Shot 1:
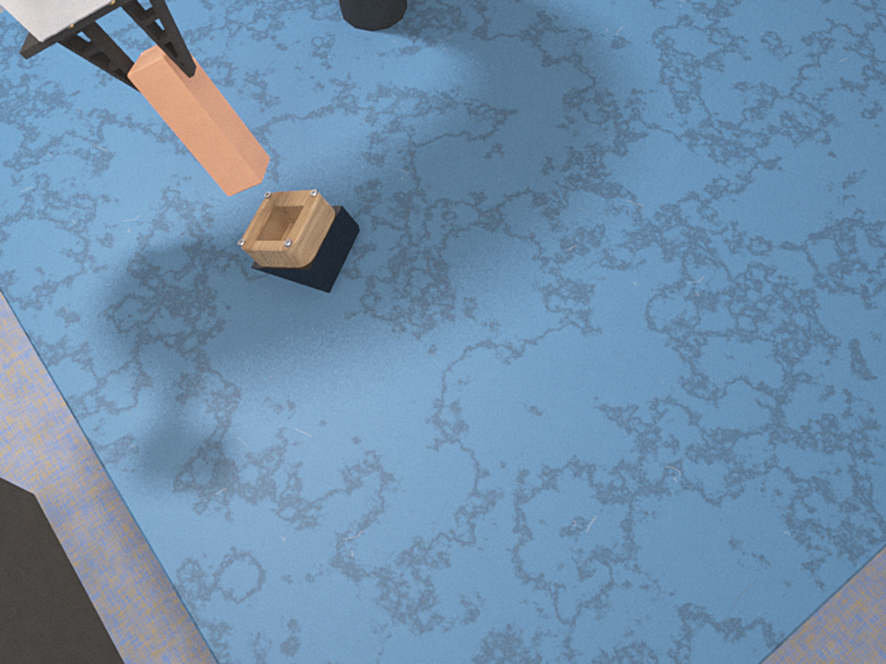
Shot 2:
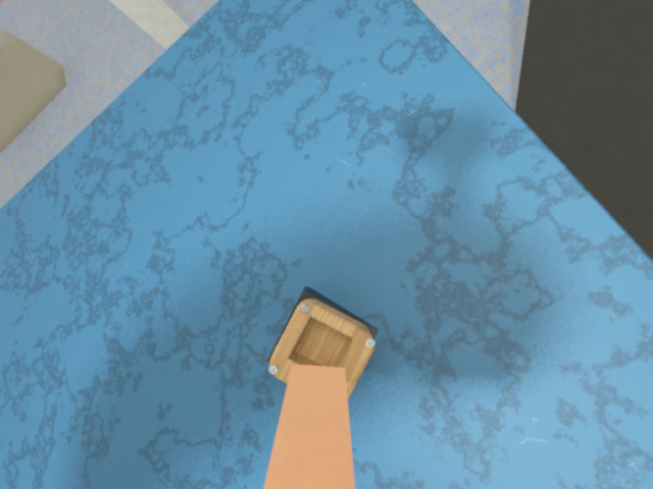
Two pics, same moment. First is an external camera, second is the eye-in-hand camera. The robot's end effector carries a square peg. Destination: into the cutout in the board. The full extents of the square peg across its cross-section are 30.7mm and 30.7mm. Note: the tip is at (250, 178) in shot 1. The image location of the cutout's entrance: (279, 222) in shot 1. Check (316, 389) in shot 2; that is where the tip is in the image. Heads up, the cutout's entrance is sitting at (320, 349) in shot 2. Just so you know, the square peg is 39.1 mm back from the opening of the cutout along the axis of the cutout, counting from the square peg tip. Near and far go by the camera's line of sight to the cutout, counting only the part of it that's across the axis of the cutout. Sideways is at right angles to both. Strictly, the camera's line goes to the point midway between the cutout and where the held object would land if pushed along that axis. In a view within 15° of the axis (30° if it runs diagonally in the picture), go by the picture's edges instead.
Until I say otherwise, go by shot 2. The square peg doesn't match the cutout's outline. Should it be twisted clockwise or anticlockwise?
clockwise
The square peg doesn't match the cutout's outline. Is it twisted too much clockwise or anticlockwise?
anticlockwise
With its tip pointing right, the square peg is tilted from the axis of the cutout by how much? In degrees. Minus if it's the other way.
0
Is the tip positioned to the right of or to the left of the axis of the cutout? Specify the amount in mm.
left, 1.0 mm
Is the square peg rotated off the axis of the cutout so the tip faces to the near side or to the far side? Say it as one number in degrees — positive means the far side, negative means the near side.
-8
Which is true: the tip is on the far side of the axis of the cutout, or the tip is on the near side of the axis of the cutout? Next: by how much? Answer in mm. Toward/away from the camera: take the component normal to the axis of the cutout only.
far side, 11.6 mm
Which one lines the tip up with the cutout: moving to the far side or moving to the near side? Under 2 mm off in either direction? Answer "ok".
near side
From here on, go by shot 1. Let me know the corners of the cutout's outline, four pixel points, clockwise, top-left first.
(273, 205), (303, 204), (285, 239), (254, 239)
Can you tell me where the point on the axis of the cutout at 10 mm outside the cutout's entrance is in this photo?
(271, 214)
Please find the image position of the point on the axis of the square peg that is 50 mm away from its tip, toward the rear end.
(207, 124)
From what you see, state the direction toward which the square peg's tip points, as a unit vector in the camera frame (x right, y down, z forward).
[0.45, 0.63, 0.63]
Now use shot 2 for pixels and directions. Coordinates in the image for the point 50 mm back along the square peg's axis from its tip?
(312, 452)
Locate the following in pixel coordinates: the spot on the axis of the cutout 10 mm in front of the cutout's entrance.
(320, 353)
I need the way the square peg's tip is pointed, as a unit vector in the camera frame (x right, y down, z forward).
[0.01, -0.14, 0.99]
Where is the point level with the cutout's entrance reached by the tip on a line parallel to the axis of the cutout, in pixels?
(318, 365)
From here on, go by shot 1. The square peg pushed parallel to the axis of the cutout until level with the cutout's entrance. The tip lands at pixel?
(281, 211)
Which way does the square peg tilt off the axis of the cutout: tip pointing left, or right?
left
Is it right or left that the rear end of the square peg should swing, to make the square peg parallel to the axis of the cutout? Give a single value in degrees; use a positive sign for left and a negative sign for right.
5
